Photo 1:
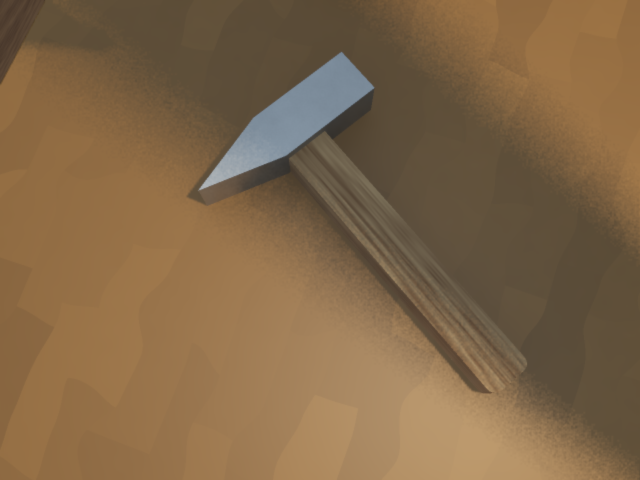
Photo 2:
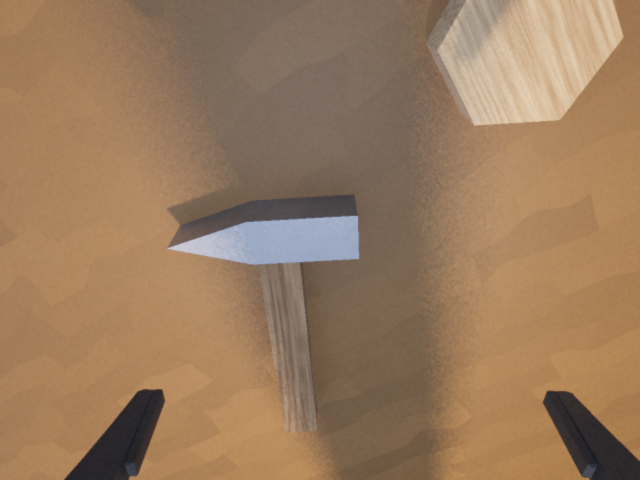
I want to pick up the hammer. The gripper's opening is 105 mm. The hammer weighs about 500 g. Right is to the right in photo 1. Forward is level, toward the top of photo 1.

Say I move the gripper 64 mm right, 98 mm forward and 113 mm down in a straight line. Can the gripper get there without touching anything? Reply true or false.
true
